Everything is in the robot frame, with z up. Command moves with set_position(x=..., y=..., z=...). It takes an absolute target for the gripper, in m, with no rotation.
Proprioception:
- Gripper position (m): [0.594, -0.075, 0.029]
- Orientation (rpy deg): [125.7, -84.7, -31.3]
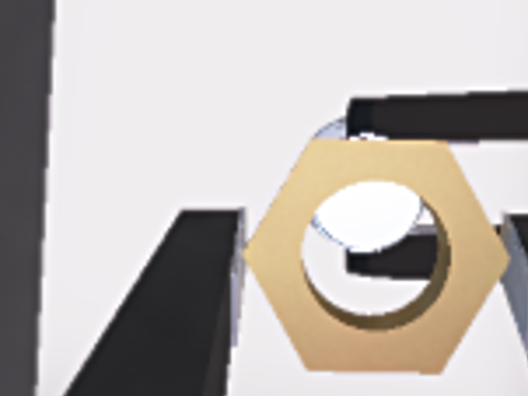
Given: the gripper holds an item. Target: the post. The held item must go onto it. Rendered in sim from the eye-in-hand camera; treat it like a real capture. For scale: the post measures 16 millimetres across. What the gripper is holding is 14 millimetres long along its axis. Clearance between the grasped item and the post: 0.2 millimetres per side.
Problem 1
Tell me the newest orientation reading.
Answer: [125.7, -84.7, -31.3]
